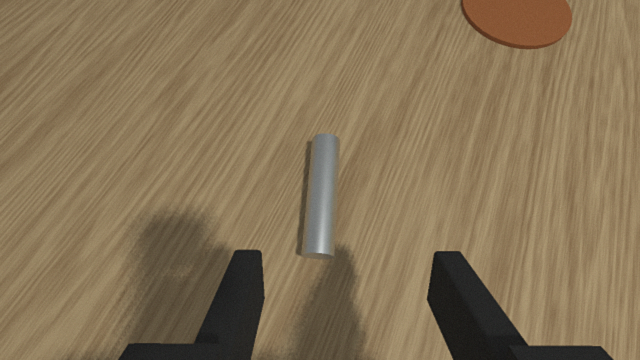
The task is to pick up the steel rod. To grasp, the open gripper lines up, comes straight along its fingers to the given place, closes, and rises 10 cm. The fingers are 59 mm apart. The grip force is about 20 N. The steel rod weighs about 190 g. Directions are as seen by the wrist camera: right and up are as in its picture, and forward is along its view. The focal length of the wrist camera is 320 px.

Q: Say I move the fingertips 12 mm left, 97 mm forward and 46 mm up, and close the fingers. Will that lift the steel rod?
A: Yes.

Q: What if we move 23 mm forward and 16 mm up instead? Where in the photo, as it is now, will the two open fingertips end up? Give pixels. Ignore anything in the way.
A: [272, 221] and [411, 222]

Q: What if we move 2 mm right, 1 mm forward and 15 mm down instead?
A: [268, 316] and [433, 317]

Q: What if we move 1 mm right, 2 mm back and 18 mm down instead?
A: [264, 329] and [434, 330]

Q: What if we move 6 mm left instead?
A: [246, 276] and [413, 277]

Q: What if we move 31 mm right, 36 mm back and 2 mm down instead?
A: [366, 331] and [610, 333]

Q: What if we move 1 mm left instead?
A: [261, 276] and [428, 278]

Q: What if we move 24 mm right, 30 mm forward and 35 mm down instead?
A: [328, 335] and [460, 336]

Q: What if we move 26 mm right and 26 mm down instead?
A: [335, 348] and [502, 349]
